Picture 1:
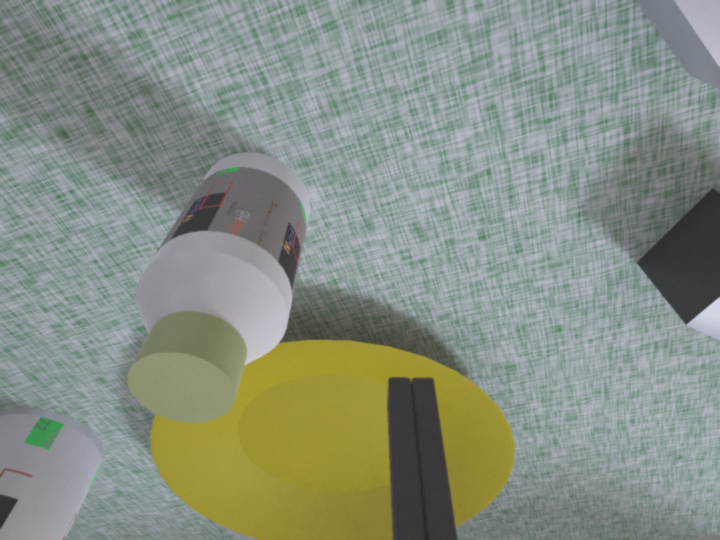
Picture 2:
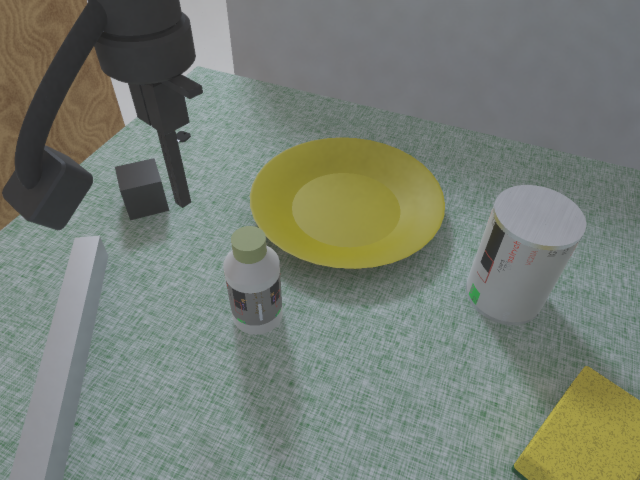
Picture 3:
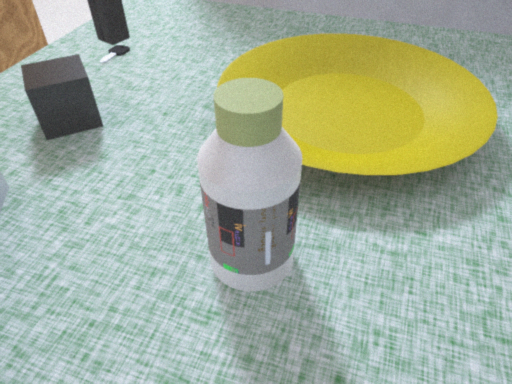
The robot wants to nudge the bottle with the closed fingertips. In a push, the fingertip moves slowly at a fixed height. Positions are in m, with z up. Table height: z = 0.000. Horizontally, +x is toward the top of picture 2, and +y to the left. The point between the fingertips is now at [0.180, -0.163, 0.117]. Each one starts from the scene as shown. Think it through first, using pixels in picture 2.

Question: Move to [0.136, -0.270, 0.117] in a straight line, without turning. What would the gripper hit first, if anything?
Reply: Path of the gripper's tip: [183, 203] to [312, 243]
Height above the table: 0.117 m to 0.117 m
Nothing is in the way.
Answer: Nothing

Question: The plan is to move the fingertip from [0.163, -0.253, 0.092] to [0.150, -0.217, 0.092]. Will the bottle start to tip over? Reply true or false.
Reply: Center of mass: [254, 284]
Path: [292, 240] to [248, 250]
The push is 0.092 m up, and the edge of the base is 0.024 m past the center of mass.
Tipping takes table friction over about 0.3, and most tables have more.
Answer: true

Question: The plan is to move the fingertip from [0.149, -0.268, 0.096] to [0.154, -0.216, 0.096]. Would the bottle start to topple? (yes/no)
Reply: Center of mass: [254, 284]
Path: [310, 250] to [246, 245]
The push is 0.096 m up, and the edge of the base is 0.024 m past the center of mass.
Tipping takes table friction over about 0.2, and most tables have more.
Answer: yes
